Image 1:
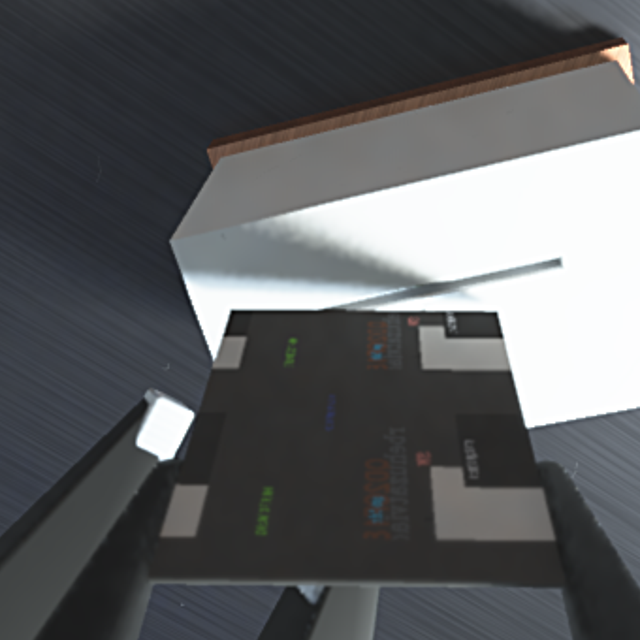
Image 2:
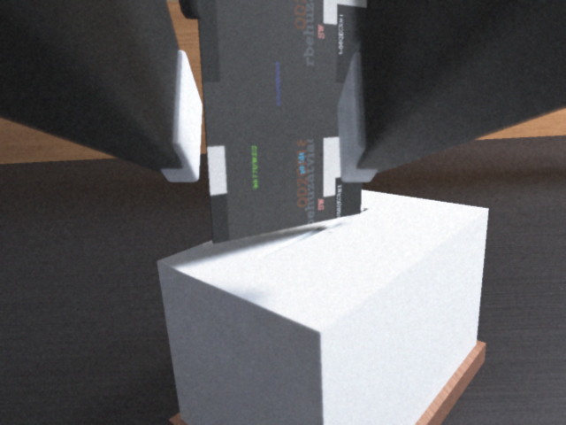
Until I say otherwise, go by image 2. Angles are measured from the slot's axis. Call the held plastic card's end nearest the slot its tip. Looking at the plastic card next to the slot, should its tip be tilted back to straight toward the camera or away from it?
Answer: Its tip should be tilted back away from the camera.
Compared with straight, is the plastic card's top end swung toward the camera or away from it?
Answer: The top end is swung away from the camera.
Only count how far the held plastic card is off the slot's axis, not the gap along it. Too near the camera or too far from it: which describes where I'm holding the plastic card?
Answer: Too near the camera.
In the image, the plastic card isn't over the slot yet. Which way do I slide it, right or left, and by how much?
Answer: Right, 8.3 mm
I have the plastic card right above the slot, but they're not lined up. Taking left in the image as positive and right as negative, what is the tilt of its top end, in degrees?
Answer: -1.7°
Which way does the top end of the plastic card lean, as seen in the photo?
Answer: Right
